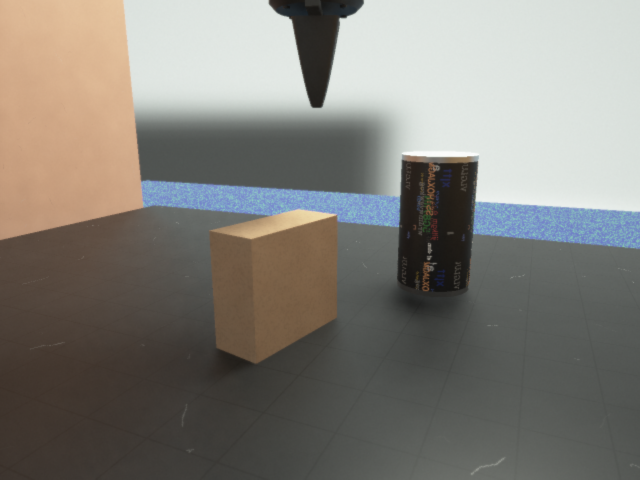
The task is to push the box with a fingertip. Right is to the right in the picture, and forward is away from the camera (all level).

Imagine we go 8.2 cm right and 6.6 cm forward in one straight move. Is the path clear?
Yes
